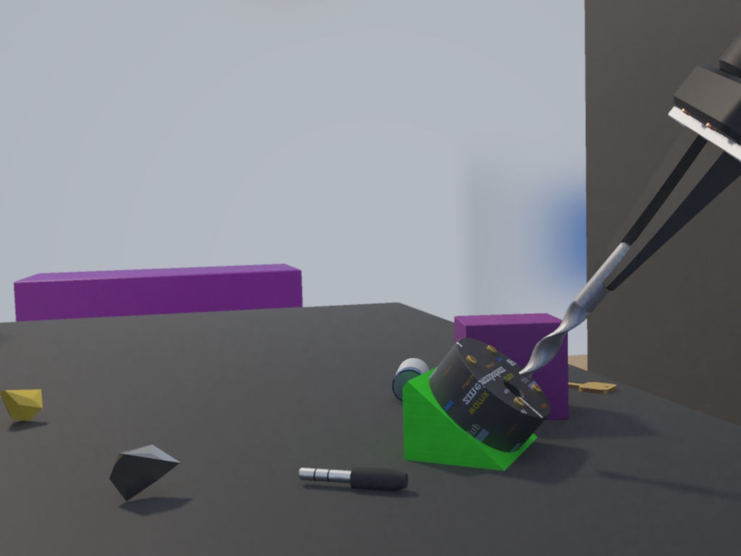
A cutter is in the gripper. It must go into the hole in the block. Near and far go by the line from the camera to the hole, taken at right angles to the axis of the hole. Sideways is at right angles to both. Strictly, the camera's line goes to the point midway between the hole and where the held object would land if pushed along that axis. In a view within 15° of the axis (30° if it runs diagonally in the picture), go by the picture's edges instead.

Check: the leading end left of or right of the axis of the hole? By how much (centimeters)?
0.00 cm
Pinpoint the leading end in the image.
(525, 374)
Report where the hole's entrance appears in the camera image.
(513, 388)
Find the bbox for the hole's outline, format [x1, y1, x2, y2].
[504, 380, 522, 396]
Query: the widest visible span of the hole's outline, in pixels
23 px
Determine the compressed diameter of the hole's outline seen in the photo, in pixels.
7 px
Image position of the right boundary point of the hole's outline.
(522, 395)
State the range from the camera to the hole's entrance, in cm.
48.6 cm
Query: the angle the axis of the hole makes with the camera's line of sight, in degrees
71 degrees
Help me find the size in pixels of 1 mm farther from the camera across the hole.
0.6
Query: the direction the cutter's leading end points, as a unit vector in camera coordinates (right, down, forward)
[-0.55, 0.77, 0.33]
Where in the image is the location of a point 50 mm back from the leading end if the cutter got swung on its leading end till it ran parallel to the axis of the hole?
(580, 308)
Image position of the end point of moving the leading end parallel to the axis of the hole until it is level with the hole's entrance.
(513, 388)
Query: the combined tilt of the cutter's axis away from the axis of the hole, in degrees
0 degrees
